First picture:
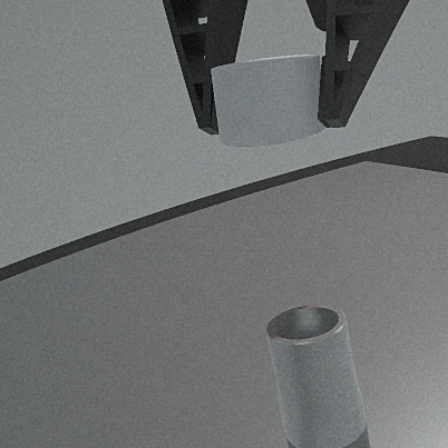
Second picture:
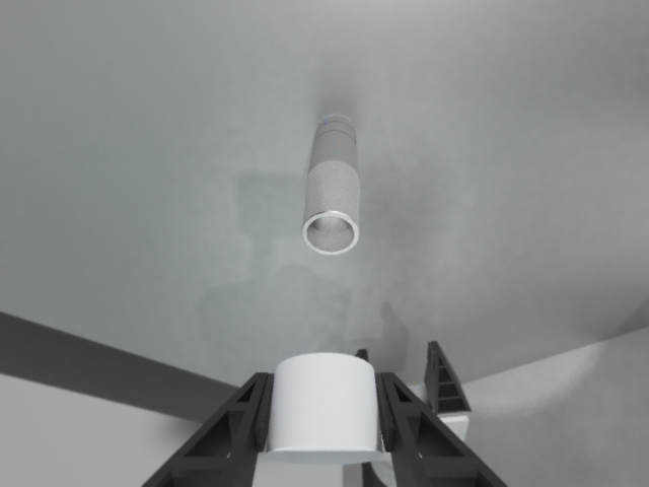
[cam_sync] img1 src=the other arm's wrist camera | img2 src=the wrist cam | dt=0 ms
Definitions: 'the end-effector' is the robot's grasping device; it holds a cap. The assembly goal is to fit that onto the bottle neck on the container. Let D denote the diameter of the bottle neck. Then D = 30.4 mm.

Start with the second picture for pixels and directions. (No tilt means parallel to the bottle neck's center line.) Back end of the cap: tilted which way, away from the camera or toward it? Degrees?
Away from the camera, 2.6°
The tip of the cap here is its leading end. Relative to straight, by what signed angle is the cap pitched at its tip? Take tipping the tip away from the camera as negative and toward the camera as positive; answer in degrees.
+2.6°
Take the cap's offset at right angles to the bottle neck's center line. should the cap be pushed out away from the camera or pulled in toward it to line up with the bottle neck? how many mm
pulled in toward the camera, 2.2 mm
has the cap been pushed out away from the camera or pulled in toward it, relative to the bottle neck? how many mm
pushed out away from the camera, 2.2 mm
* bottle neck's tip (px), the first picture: [305, 322]
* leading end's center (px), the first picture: [272, 133]
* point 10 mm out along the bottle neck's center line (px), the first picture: [301, 298]
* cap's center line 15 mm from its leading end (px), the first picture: [267, 88]
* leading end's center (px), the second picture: [324, 373]
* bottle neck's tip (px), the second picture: [330, 234]
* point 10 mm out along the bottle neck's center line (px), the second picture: [329, 248]
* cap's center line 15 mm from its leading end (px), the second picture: [324, 422]
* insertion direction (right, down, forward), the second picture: [0.05, -0.69, 0.73]
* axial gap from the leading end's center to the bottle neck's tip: 70.1 mm
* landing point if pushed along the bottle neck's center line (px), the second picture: [331, 238]
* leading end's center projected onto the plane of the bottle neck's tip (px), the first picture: [304, 325]
